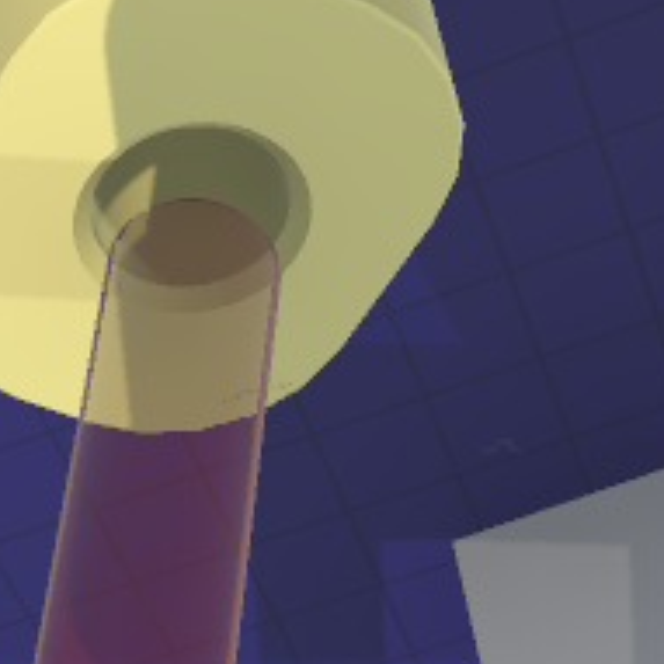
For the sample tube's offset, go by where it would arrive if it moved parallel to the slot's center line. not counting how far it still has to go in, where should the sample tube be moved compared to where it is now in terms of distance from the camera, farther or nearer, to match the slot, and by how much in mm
nearer, 1.4 mm

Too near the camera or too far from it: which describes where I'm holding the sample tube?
Too far from it.

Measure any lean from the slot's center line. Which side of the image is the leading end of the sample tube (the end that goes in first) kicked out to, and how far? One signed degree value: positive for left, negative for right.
-11°

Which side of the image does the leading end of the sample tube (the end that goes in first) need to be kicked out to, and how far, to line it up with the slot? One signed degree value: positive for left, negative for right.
11°

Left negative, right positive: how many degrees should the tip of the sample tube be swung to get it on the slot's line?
-11°

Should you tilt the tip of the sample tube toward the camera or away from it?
toward

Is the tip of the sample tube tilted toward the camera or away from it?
away

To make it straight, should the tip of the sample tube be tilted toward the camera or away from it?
The tip should be tilted 3° toward the camera.
